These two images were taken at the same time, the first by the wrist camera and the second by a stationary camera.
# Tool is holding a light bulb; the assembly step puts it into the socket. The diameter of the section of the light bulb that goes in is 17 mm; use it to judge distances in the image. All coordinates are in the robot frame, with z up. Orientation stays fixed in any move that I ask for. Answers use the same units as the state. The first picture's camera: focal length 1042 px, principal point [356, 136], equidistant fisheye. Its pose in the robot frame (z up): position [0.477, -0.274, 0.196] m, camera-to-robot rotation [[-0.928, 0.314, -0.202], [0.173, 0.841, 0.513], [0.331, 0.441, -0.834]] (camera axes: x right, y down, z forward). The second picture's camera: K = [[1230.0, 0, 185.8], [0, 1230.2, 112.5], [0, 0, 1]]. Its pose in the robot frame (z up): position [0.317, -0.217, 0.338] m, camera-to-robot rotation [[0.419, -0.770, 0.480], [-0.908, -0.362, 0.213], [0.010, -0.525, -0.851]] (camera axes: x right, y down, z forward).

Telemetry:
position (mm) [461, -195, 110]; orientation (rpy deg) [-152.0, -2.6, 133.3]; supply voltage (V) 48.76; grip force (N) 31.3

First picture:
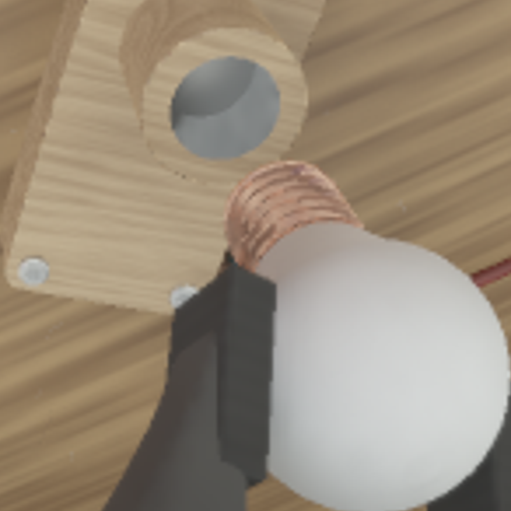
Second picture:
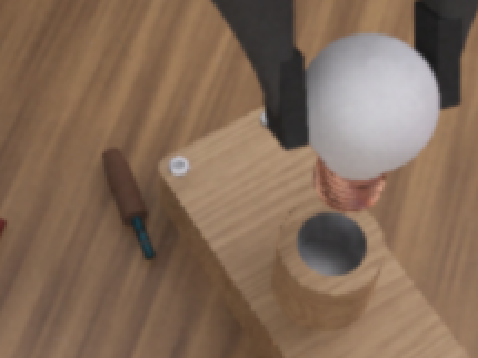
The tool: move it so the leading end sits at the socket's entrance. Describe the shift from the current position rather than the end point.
[0, 0, -33]
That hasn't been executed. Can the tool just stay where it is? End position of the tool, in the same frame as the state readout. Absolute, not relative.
[461, -195, 110]
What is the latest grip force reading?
31.3 N
